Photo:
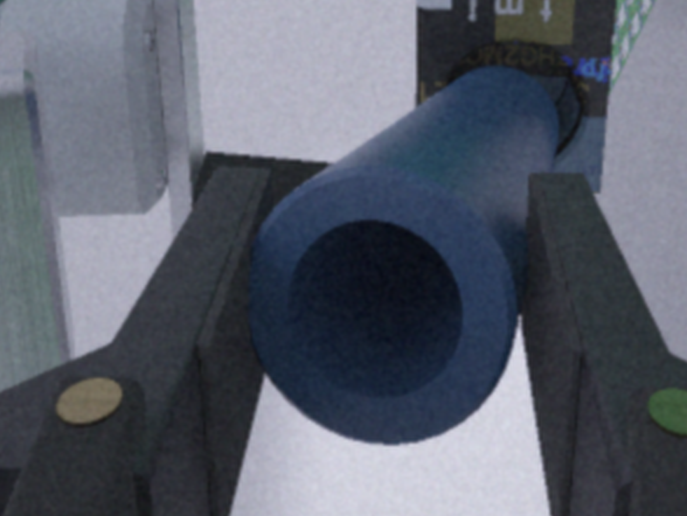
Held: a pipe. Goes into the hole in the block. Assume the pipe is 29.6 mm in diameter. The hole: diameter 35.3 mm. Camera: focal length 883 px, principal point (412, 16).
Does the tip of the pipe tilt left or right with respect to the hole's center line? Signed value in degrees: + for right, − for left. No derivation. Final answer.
7

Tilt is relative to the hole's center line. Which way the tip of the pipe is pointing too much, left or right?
It points too much to the right.

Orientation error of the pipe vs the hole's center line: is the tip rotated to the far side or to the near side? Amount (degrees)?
Far side, 18°
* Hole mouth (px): (512, 110)
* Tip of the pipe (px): (496, 127)
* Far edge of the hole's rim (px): (525, 172)
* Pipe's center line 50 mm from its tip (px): (469, 167)
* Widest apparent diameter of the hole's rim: 144 px
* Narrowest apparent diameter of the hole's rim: 130 px
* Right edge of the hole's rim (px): (583, 96)
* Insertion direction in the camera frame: [0.01, -0.31, 0.95]
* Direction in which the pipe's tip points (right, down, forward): [0.20, -0.03, 0.98]
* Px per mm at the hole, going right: 4.1
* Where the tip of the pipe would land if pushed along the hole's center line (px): (495, 118)
